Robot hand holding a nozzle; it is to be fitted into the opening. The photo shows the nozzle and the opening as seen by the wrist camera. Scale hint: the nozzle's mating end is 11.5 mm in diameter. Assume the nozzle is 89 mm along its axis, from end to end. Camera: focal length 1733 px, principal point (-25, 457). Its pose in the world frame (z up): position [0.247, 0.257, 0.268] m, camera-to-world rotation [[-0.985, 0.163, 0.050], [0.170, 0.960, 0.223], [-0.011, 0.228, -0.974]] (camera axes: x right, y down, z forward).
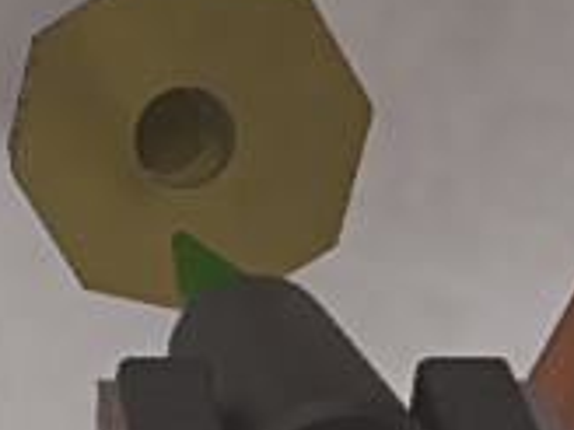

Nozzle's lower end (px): (181, 240)
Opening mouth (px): (185, 138)
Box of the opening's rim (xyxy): [134, 86, 236, 189]
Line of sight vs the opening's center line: 7°
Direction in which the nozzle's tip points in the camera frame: [-0.01, -0.33, 0.95]
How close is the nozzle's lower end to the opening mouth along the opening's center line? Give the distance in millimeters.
Hard to tell when looking along the axis: probably 0 to 11 mm. A look from the side would help.
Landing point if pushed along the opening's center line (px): (175, 234)
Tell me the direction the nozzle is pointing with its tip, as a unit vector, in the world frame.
[0.01, -0.10, -0.99]
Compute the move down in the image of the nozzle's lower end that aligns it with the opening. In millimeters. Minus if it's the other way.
-11.5
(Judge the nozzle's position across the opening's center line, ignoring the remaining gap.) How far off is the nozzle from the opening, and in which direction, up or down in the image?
11.5 mm down
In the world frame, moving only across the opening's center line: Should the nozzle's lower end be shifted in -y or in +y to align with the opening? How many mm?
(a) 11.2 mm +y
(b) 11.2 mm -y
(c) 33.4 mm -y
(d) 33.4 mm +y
b
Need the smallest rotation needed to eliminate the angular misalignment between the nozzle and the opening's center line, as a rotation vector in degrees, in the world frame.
[6, 0, 0]
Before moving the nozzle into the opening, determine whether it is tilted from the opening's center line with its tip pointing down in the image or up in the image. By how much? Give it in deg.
6° up
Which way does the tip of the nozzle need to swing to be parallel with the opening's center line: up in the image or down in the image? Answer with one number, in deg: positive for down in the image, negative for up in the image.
6
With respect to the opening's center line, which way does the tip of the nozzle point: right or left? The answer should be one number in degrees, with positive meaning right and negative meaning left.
-1
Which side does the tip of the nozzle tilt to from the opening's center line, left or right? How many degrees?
1° left
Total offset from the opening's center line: 11.5 mm
